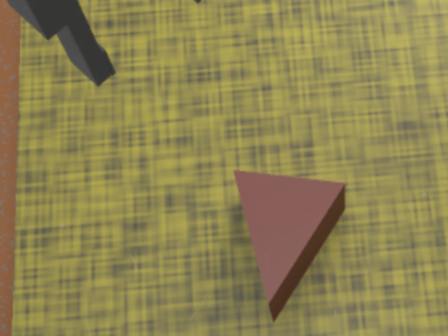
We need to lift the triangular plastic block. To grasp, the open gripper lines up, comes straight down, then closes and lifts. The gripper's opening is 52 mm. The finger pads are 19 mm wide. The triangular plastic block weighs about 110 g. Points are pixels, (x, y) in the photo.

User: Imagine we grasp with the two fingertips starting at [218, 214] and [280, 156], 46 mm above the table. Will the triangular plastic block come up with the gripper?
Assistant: No
